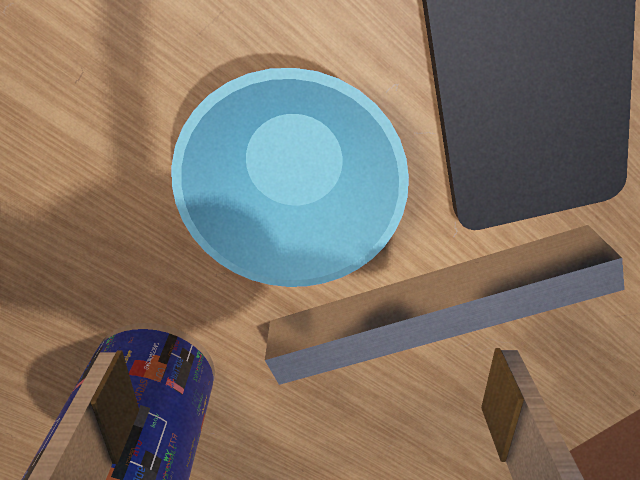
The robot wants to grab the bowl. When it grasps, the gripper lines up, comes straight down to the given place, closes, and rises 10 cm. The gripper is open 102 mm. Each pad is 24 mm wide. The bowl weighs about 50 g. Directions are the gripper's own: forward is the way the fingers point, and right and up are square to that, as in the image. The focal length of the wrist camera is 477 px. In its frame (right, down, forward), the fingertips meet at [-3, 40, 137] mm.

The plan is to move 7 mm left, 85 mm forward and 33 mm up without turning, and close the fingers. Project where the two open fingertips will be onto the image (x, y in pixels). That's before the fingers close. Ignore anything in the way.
[168, 165] and [419, 163]

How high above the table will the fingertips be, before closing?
14 mm

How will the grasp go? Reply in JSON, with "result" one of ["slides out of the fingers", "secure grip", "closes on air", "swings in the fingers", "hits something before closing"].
{"result": "secure grip"}
